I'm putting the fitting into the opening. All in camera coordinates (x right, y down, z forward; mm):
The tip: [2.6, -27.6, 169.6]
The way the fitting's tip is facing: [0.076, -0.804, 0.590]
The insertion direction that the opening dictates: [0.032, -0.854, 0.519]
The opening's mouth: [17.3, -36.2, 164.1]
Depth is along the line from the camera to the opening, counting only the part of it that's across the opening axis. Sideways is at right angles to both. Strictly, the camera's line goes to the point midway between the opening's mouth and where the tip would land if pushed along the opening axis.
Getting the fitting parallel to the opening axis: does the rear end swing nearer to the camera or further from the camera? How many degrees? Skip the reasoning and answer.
further, 5°
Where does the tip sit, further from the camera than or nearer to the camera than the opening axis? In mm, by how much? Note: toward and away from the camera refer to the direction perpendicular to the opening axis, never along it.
further, 8.5 mm
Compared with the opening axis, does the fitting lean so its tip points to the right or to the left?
right
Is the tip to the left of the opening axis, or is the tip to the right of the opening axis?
left
